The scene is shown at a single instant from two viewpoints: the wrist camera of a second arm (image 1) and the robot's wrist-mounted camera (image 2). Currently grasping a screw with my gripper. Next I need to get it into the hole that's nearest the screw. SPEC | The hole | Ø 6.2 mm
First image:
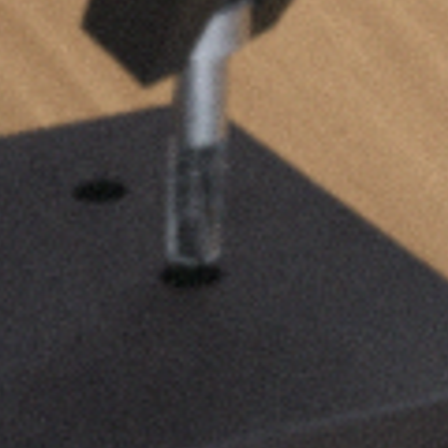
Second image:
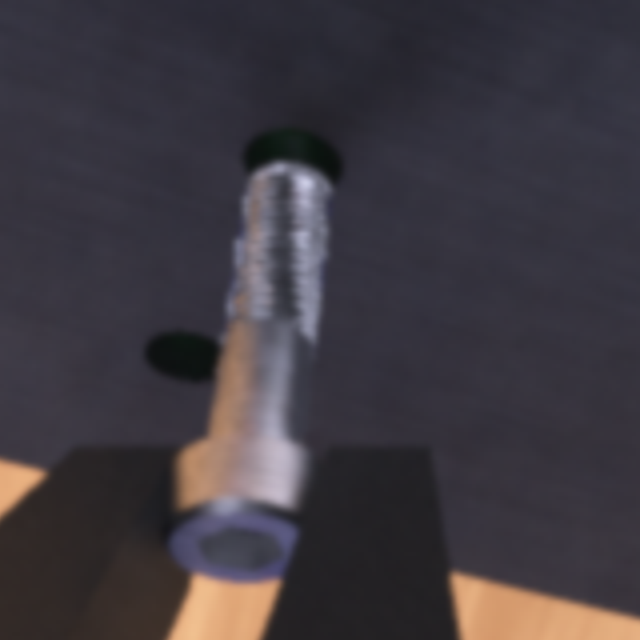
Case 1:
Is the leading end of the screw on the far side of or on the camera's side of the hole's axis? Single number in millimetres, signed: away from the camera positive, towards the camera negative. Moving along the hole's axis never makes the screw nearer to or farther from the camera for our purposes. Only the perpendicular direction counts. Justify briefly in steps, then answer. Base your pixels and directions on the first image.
The first image: leading end at (193, 253), hole at (191, 275)
The second image: leading end at (290, 190), hole at (293, 163)
Let g be the gap along the axis, d the offset away from the first image's camera, and s the offset to the right in the first image
s ≈ 0.0 mm
In the first image it looks 2.0 mm out along the axis: 0.91 g + 0.42 d = 2.0
In the second image it looks 0.1 mm across the axis (right is positive): -0.62 d - 0.79 s = 0.1
Solving: g = 2.3 mm, d = -0.2 mm
Answer: -0.2
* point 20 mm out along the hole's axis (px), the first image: (206, 61)
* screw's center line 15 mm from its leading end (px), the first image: (200, 95)
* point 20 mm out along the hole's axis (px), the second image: (236, 445)
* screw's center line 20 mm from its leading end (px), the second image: (250, 482)
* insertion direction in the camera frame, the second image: [0.00, -0.70, 0.71]
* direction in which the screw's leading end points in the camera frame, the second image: [-0.05, -0.70, 0.71]
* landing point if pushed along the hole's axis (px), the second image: (295, 161)
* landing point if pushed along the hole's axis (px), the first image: (191, 276)

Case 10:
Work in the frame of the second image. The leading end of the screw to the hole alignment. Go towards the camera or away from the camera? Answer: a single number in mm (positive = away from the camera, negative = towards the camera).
0.2
